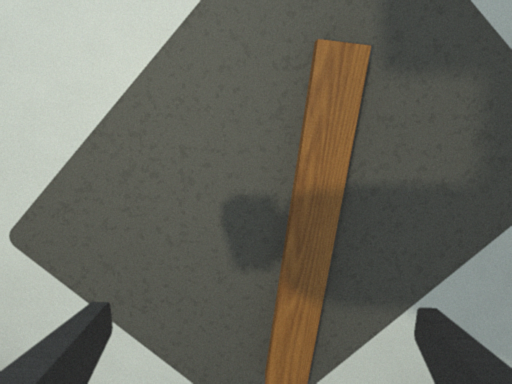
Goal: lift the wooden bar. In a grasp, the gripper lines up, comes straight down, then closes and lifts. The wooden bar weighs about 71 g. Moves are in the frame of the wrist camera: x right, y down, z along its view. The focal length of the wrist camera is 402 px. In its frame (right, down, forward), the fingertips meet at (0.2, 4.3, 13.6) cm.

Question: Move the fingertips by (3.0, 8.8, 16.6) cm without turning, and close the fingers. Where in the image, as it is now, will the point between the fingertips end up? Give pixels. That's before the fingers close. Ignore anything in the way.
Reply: (298, 366)

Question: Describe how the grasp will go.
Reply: It's held firmly, and lifts cleanly.

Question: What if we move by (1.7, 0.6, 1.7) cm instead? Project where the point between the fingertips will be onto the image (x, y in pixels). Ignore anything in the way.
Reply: (305, 319)

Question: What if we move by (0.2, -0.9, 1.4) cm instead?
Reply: (268, 283)
